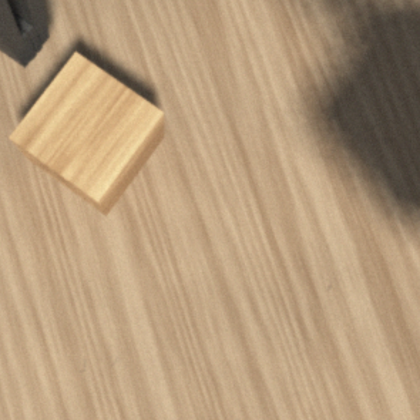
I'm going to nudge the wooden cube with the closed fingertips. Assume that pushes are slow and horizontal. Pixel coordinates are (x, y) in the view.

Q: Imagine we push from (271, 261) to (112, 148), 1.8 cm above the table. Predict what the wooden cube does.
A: It slides along with almost no turn.
